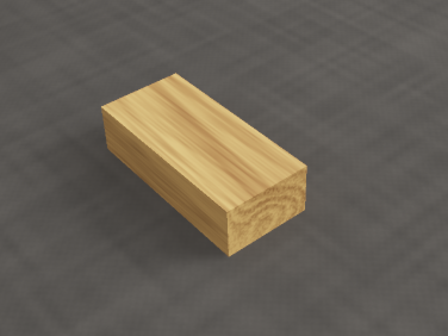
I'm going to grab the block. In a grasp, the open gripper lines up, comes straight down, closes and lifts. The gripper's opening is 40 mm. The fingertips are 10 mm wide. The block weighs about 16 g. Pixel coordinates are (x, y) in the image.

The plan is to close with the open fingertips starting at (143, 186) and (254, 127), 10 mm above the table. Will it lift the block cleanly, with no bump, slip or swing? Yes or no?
Yes
